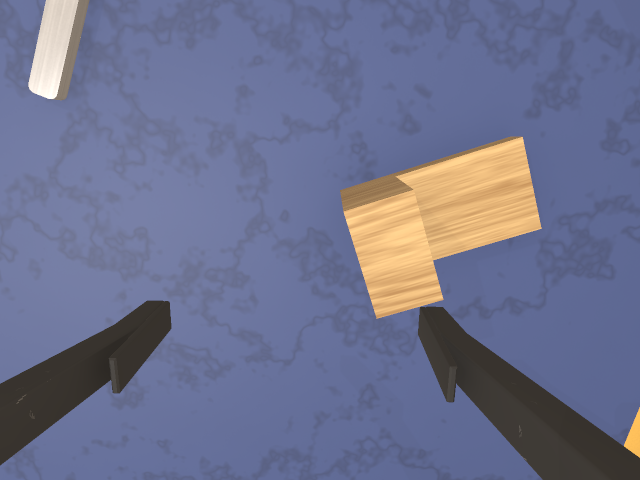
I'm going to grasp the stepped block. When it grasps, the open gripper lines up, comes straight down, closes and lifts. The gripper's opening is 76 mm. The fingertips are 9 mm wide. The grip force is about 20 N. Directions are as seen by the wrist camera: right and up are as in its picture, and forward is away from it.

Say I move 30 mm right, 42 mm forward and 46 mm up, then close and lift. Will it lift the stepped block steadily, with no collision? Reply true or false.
false
